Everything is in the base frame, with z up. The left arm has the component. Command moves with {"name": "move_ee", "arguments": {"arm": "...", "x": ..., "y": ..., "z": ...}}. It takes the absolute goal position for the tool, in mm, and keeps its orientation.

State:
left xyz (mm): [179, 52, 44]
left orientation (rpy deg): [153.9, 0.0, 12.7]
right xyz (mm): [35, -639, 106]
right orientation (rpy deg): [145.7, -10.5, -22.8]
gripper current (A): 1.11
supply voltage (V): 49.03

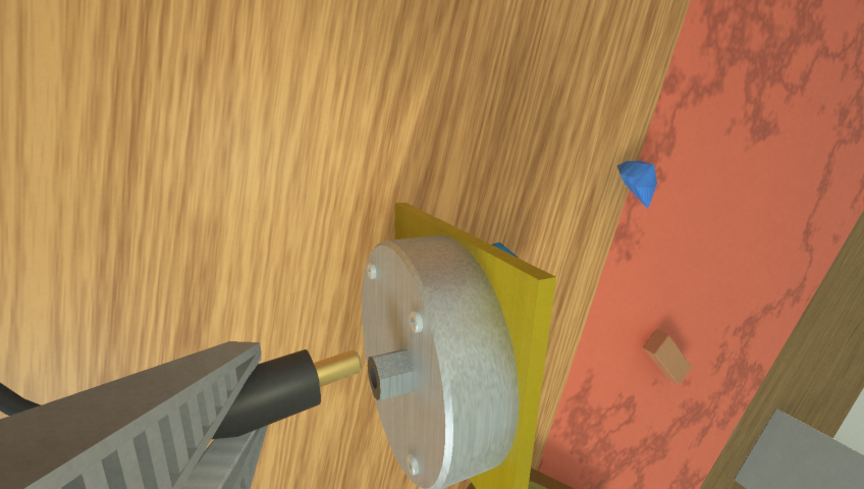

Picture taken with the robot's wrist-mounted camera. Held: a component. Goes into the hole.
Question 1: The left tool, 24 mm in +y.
{"name": "move_ee", "arguments": {"arm": "left", "x": 179, "y": 76, "z": 44}}
